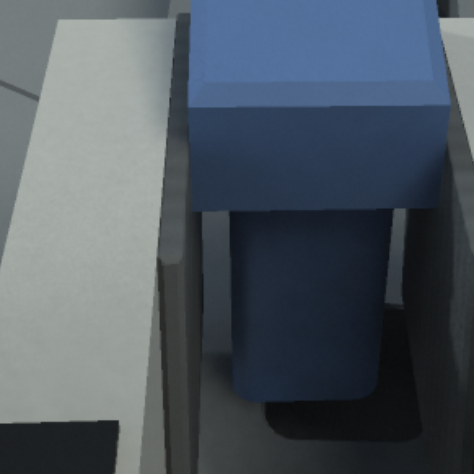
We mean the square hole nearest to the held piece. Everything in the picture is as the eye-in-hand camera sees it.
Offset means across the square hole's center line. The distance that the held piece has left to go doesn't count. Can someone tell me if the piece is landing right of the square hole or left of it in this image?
It's landing left of it.
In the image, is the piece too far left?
Yes
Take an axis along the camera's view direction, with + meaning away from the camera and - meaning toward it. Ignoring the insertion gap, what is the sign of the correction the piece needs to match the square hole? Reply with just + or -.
-
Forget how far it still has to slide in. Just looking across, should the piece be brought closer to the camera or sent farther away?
closer
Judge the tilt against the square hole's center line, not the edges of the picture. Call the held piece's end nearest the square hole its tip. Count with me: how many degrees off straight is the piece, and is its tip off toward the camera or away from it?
2 degrees, away from the camera.
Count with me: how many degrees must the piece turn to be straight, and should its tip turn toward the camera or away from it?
2 degrees, toward the camera.
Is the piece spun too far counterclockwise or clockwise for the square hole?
Counterclockwise
